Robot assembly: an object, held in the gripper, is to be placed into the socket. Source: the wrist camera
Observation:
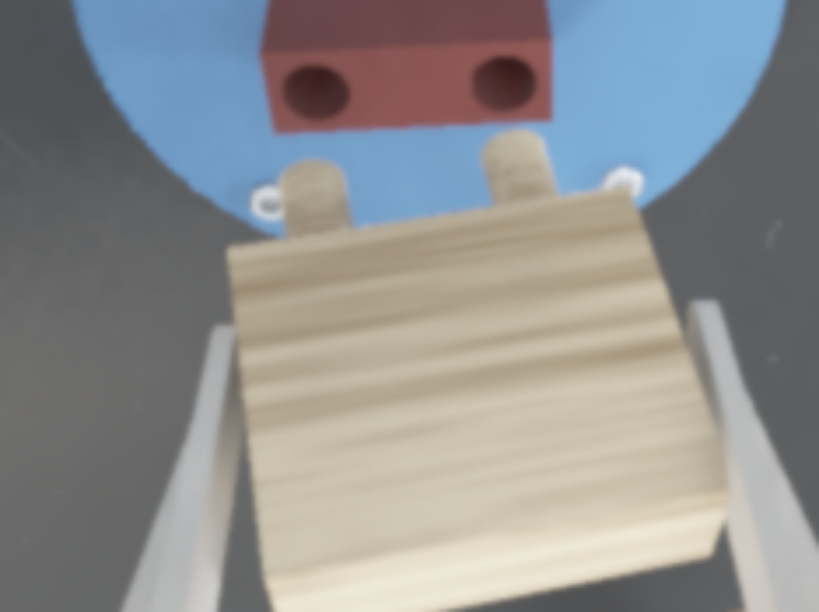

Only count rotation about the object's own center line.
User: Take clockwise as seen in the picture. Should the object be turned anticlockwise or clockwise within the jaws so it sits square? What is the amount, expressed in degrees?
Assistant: anticlockwise, 2°
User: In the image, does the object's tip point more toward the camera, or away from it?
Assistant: away
